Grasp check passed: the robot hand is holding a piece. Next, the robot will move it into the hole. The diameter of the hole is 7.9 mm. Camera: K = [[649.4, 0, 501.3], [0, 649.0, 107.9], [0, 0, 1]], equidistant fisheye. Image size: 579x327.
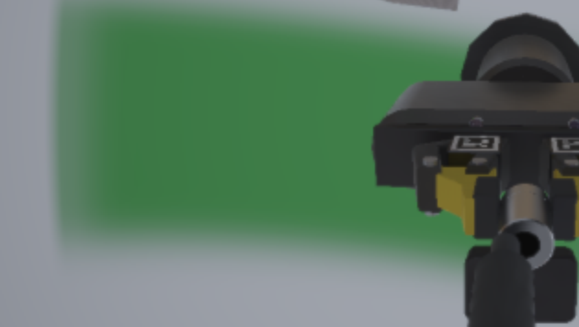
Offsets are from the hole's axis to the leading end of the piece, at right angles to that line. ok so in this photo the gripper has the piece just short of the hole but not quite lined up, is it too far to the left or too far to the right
too far to the left
